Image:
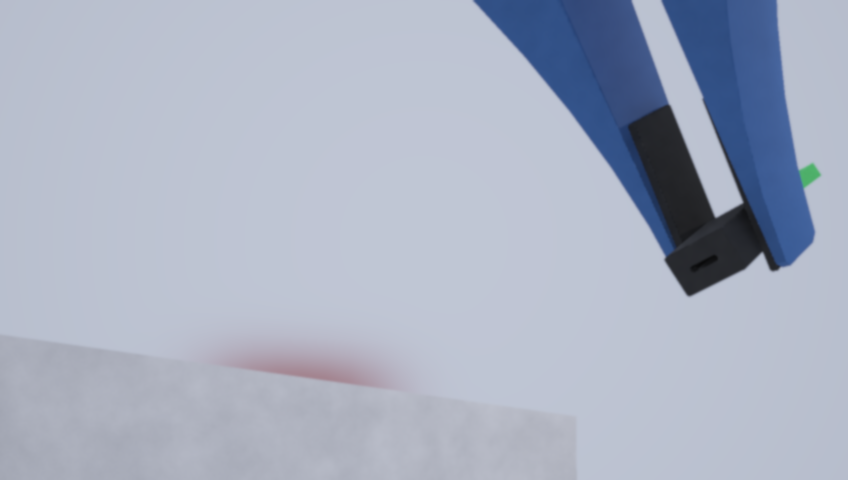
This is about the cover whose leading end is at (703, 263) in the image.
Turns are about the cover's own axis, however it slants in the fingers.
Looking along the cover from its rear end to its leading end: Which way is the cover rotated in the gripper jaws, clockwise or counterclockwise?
Clockwise

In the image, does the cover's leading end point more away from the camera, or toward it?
Toward

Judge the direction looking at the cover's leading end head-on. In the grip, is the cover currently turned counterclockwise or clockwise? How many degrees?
12° counterclockwise
